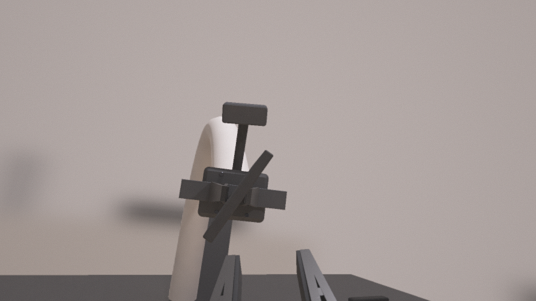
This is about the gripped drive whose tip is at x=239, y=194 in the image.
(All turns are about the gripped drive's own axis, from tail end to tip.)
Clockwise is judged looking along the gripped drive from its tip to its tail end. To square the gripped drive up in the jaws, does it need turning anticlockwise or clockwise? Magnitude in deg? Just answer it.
anticlockwise, 29 deg
